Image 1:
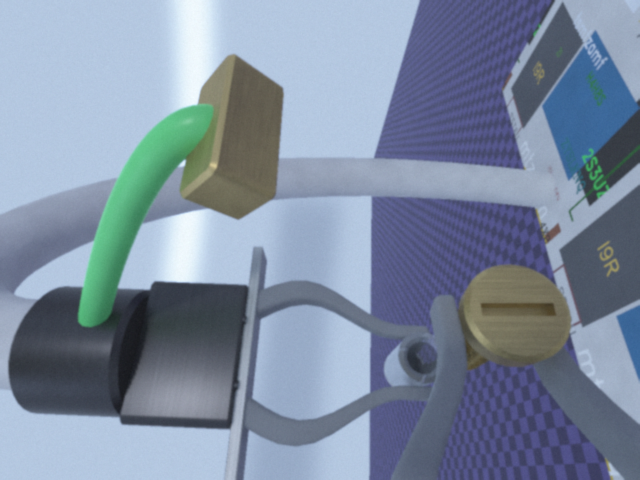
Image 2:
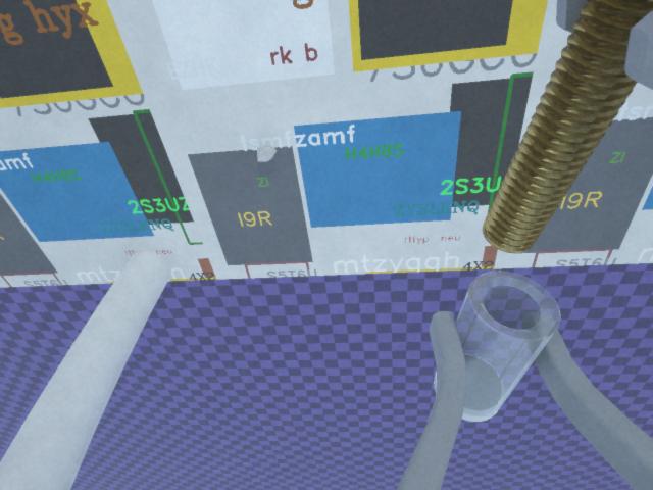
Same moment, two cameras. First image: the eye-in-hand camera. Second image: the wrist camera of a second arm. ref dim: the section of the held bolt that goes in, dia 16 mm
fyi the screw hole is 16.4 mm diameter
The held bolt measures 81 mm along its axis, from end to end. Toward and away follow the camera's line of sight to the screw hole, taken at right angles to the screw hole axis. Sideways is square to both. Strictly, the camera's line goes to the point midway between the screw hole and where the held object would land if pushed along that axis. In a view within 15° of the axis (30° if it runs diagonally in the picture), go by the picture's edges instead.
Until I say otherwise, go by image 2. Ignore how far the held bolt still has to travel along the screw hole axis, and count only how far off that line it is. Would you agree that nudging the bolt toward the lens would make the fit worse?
No

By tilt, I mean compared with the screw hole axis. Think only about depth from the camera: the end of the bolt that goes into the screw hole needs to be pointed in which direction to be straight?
Toward the camera

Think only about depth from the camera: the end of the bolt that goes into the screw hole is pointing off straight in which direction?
Away from the camera

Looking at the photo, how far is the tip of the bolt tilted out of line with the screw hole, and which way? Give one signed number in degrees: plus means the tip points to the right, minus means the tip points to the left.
-4°

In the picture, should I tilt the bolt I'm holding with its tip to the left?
No
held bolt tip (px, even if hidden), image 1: [464, 354]
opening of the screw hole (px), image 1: [423, 356]
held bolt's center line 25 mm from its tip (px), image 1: [475, 344]
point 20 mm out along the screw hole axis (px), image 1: [433, 350]
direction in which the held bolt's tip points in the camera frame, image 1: [0.14, 0.43, 0.89]
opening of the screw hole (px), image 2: [513, 302]
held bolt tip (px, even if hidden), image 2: [507, 234]
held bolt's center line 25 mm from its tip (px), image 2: [541, 172]
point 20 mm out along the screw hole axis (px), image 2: [539, 255]
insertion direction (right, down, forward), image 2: [0.00, 0.72, 0.70]
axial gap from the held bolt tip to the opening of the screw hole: 11.5 mm
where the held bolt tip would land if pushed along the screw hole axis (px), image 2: [496, 260]
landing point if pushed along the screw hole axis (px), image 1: [457, 357]
